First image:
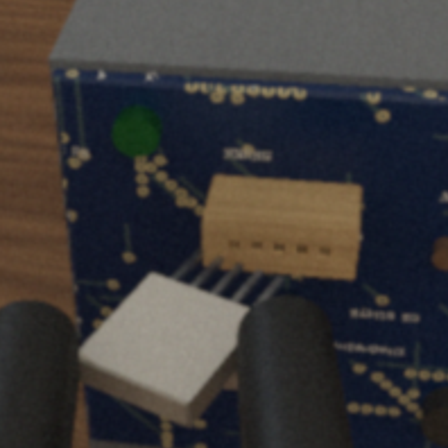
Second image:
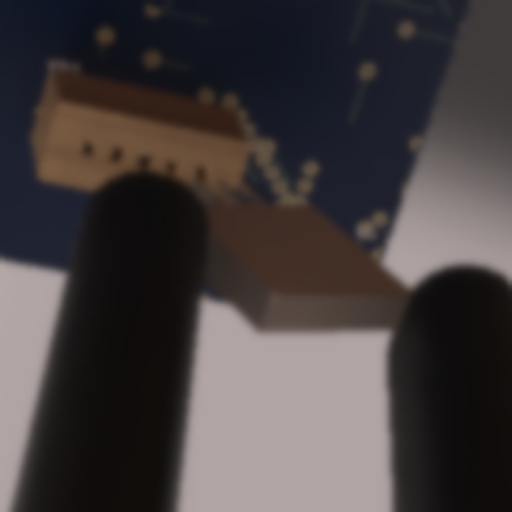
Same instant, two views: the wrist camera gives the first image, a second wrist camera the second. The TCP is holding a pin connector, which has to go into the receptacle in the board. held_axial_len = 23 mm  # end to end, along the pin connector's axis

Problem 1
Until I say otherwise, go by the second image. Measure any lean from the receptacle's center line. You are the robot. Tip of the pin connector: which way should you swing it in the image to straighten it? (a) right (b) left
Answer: a

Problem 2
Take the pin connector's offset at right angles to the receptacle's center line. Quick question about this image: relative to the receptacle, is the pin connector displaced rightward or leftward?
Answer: It's displaced rightward.

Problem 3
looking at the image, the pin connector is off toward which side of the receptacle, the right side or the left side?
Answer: the right side

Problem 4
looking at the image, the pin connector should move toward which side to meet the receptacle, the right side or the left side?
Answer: the left side

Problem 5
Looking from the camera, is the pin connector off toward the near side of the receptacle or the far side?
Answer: Far side

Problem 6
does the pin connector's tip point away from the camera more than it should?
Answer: no
